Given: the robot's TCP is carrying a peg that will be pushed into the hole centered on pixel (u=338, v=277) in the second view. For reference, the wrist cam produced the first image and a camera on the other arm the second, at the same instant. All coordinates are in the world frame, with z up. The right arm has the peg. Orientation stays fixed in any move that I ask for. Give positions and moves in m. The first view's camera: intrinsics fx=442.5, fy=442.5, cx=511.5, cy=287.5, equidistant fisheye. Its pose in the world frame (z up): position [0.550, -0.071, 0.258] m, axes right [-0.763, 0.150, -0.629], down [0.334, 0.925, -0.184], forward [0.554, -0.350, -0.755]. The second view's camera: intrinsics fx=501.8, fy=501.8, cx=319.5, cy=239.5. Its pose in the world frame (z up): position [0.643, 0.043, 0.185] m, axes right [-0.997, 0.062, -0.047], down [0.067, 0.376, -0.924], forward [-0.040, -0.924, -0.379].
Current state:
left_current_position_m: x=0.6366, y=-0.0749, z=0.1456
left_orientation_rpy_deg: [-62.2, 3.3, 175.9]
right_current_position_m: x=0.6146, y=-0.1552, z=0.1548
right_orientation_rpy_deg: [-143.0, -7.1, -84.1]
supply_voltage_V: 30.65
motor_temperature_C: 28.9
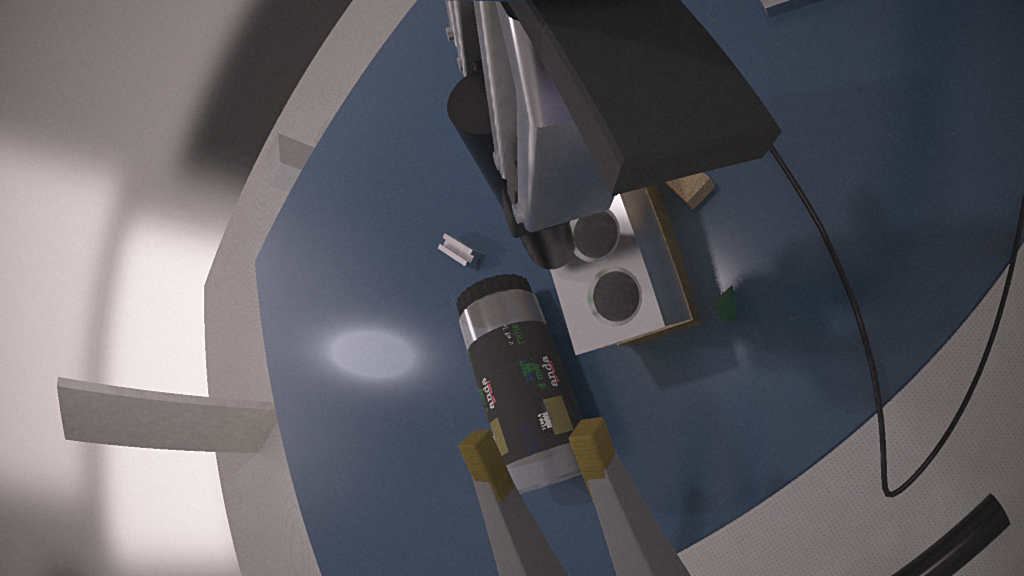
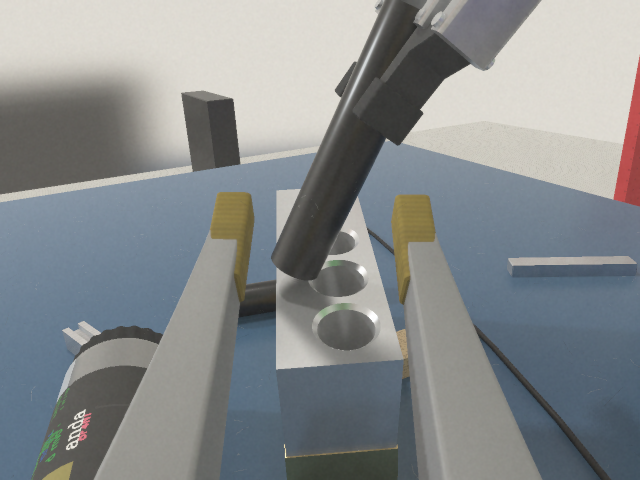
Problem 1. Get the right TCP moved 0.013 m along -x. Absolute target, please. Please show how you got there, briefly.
Now at x=0.6146, y=-0.1552, z=0.1548
Move by x=-0.0130, y=0.0000, z=0.0000
x: 0.6146 - 0.0130 = 0.6016
y: -0.1552 + 0.0000 = -0.1552
z: 0.1548 + 0.0000 = 0.1548
Final answer: x=0.6016, y=-0.1552, z=0.1548
